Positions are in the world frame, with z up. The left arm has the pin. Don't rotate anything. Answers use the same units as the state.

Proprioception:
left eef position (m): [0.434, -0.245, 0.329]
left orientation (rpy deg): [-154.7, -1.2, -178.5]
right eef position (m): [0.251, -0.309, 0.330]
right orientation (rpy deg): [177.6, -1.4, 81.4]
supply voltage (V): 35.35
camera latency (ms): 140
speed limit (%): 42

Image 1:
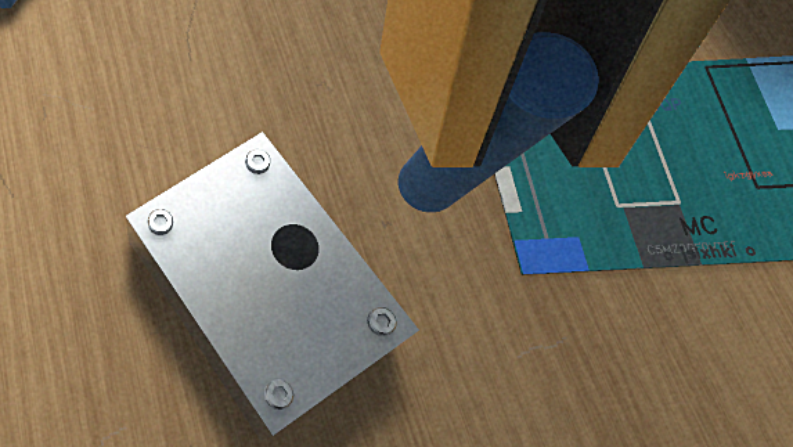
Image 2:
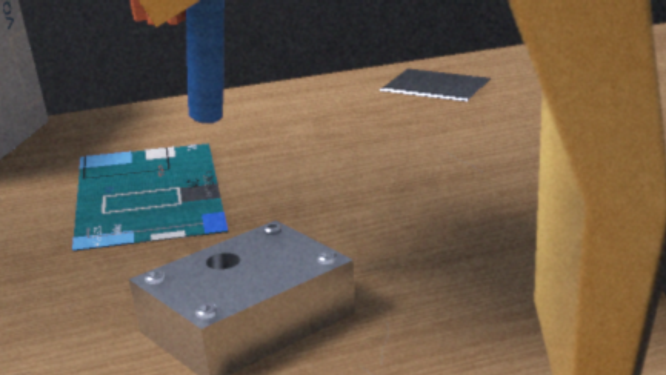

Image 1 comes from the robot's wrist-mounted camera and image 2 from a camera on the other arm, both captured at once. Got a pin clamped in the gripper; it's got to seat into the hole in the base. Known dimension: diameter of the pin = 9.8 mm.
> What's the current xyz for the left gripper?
[0.434, -0.245, 0.329]
